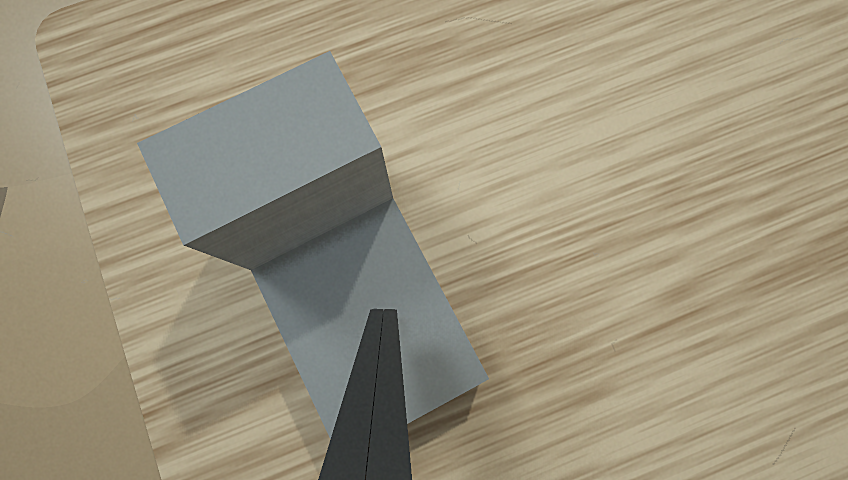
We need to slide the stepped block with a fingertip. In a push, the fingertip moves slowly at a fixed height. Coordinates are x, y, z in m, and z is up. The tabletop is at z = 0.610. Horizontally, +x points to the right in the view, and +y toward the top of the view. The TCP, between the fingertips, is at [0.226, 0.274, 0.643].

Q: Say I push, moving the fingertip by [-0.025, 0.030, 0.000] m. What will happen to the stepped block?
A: It slides along with almost no turn.
